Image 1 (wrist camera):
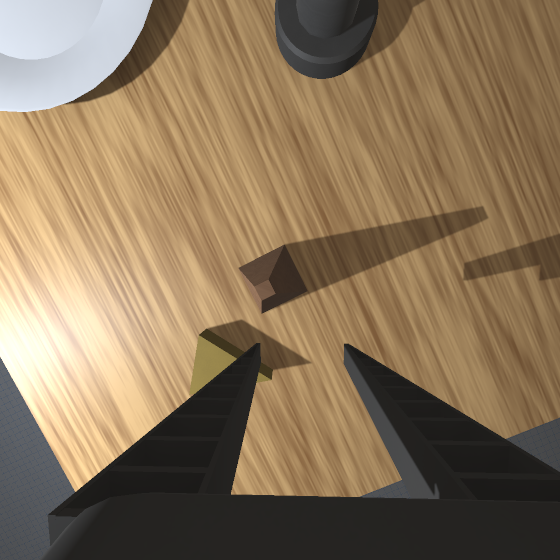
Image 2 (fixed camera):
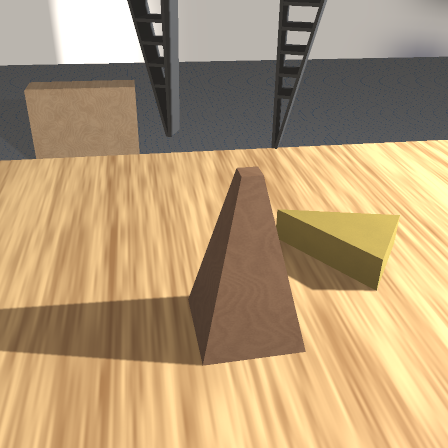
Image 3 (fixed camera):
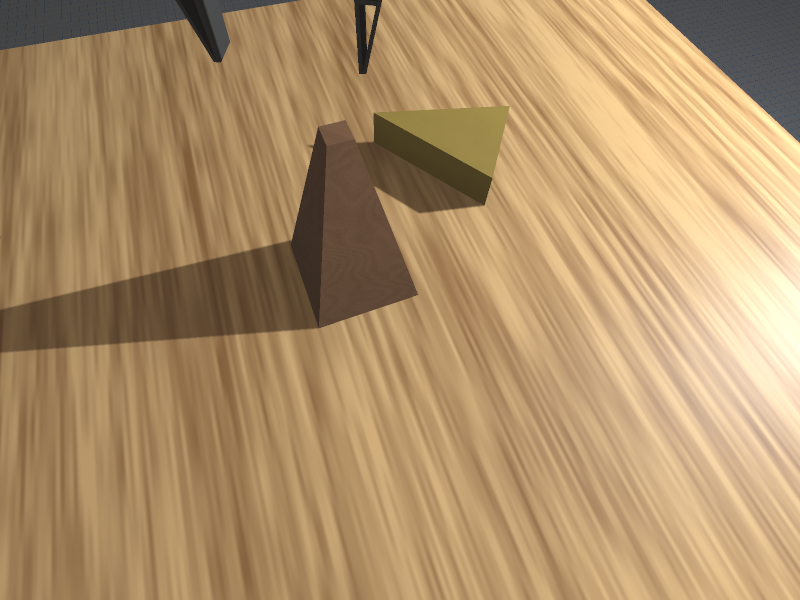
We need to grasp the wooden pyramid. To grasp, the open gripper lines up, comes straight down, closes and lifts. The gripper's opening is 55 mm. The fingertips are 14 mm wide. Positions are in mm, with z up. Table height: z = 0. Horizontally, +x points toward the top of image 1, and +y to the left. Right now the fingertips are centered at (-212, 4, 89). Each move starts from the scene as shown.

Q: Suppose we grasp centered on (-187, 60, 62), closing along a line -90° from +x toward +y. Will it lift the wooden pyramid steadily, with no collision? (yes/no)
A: no

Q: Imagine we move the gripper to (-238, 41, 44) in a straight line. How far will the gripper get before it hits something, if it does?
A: All the way

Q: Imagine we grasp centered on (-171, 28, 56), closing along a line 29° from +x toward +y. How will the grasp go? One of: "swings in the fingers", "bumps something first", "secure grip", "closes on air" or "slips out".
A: secure grip

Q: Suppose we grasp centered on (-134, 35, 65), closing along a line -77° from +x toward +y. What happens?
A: The fingers miss it, and close on air.

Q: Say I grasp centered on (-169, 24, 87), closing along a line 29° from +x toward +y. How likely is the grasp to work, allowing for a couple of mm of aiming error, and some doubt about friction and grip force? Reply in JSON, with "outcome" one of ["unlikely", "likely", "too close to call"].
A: {"outcome": "likely"}

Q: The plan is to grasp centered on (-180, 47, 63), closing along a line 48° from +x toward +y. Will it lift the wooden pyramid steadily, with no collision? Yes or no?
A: No

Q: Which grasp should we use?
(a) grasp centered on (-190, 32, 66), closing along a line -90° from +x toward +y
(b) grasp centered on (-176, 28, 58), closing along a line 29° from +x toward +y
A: (b)

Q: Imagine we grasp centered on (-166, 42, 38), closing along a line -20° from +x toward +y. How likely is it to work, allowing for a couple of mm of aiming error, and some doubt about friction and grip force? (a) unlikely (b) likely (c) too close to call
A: a

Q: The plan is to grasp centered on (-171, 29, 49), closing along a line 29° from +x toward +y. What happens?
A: It's held firmly, and lifts cleanly.

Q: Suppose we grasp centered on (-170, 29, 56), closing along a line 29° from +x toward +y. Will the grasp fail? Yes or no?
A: No
